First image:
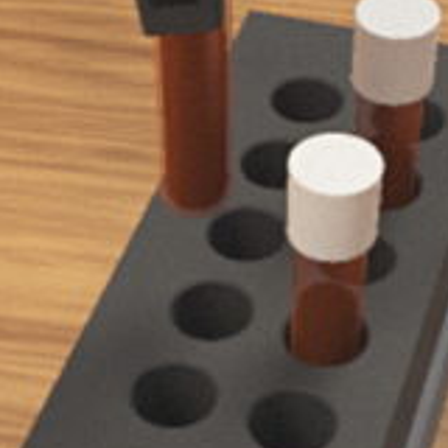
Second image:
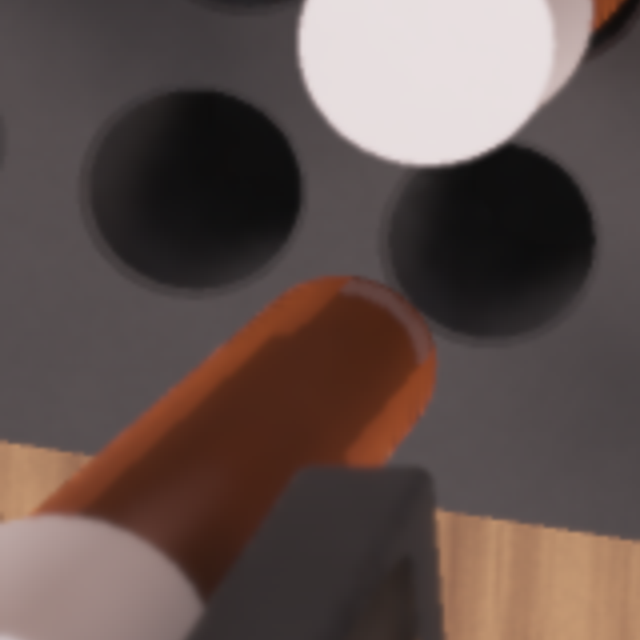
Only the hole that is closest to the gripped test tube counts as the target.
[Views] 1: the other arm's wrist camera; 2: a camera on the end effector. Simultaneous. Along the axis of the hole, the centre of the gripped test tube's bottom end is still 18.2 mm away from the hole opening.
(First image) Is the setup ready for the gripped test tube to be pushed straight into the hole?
No. Shift the gripped test tube 1.8 mm to the right and 4.4 mm toward the viewer. Then push it straight in.
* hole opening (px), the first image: [211, 309]
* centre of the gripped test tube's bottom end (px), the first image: [196, 196]
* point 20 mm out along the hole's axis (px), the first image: [209, 207]
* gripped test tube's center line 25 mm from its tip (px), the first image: [193, 49]
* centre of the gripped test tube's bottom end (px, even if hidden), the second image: [345, 361]
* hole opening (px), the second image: [490, 242]
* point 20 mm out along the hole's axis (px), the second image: [416, 325]
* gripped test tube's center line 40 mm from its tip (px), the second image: [100, 618]
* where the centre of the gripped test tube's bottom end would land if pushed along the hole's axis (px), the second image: [420, 282]
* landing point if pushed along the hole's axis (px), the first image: [199, 288]
